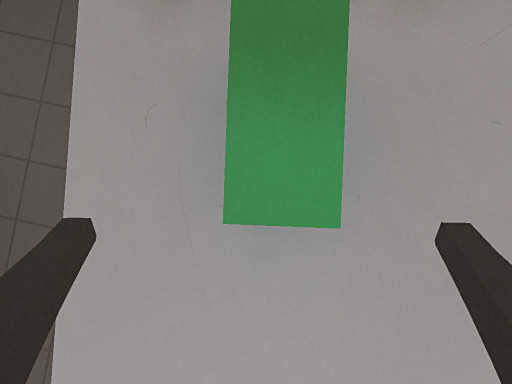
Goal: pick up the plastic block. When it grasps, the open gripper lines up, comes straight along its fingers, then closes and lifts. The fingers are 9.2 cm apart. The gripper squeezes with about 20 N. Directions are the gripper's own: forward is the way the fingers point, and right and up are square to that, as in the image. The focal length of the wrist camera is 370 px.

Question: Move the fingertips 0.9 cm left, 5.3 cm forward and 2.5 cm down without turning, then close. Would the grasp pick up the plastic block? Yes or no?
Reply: Yes
